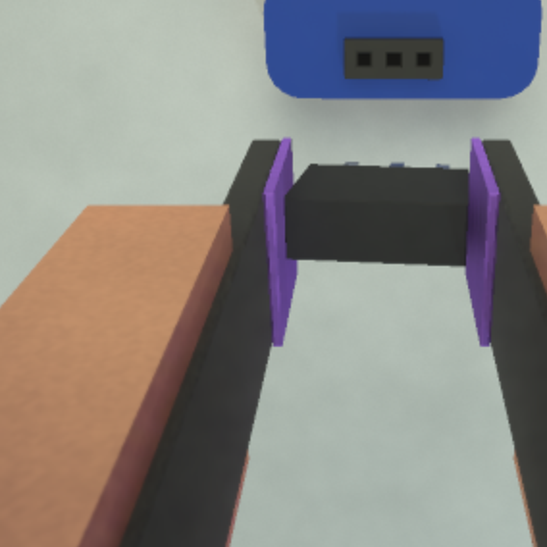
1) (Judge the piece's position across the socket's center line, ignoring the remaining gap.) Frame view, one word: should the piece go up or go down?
up
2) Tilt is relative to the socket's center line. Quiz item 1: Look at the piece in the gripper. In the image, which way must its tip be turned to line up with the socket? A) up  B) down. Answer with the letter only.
A
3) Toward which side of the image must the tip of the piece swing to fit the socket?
Left
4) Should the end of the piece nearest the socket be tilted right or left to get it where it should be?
left
